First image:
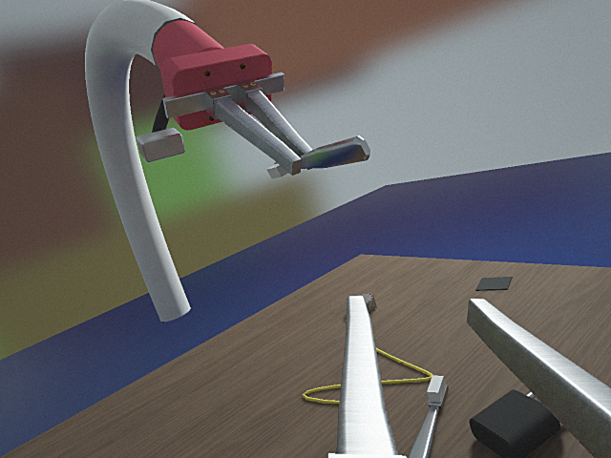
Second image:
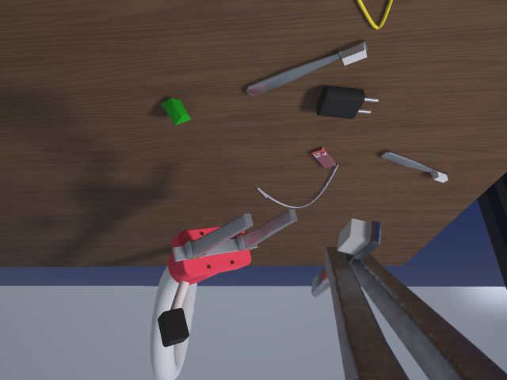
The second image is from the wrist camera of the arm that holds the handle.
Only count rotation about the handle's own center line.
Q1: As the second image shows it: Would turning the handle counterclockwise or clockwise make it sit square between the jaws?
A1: counterclockwise
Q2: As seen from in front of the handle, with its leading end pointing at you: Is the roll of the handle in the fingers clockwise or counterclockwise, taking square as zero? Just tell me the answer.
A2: counterclockwise
